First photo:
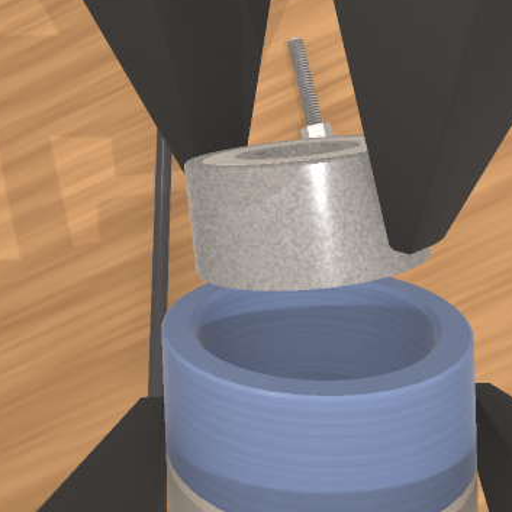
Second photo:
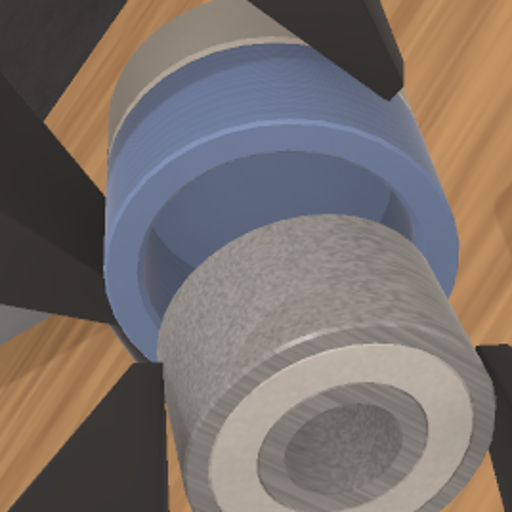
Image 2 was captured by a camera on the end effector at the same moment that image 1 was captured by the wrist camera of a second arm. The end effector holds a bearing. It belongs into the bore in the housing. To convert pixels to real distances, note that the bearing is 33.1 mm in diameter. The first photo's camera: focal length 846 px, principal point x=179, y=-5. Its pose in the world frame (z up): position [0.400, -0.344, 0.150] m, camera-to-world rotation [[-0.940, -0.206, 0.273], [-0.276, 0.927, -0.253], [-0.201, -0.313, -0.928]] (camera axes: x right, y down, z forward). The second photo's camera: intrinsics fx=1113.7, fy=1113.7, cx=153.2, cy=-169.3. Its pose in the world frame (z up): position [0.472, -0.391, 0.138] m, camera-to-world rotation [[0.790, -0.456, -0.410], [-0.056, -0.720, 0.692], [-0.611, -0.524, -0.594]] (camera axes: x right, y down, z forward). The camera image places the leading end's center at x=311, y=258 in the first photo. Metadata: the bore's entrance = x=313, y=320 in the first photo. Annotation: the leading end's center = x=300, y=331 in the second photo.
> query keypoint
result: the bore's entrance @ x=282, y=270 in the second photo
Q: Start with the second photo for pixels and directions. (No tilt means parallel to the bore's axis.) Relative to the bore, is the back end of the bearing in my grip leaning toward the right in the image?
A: Yes
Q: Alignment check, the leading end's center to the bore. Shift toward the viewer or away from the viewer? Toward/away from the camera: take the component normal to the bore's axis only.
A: Toward
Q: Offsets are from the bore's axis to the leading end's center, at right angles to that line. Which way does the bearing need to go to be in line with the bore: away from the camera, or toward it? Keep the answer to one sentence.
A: It needs to go toward the camera.
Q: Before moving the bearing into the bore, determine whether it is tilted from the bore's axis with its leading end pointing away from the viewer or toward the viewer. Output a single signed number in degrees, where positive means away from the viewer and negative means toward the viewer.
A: -2
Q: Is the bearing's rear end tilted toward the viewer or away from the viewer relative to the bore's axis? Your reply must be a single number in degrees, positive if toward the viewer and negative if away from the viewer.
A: -2
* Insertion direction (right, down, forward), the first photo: [0.04, 1.00, 0.03]
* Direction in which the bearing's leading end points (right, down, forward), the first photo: [0.12, 0.99, -0.09]
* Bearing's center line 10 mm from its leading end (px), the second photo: x=327, y=405
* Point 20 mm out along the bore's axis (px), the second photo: x=306, y=411
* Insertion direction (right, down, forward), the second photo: [-0.02, -0.36, 0.93]
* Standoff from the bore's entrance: 8.3 mm
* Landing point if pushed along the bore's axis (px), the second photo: x=290, y=277
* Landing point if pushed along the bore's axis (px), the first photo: x=313, y=315
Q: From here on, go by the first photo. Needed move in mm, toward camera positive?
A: 1.6 mm
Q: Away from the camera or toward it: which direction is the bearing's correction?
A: Toward the camera.
